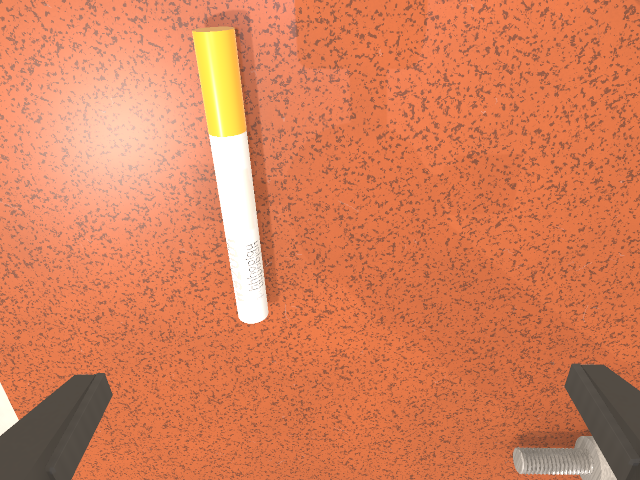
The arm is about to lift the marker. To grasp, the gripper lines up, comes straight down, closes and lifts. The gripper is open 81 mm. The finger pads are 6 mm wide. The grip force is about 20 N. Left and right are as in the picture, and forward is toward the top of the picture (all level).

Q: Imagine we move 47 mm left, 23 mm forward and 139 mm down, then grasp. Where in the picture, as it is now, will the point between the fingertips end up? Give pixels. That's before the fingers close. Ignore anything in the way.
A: (214, 78)

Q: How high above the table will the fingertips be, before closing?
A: 6 mm

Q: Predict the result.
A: It's held firmly, and lifts cleanly.

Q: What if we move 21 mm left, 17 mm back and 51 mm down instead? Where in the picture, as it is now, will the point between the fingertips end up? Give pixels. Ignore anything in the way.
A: (258, 285)

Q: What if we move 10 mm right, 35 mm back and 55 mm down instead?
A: (362, 323)

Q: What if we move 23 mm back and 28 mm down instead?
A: (331, 359)

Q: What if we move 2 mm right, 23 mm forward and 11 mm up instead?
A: (353, 318)

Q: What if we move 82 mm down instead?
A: (330, 188)

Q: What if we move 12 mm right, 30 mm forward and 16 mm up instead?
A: (443, 301)

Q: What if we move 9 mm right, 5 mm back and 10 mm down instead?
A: (381, 356)

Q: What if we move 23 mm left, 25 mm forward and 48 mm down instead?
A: (235, 149)
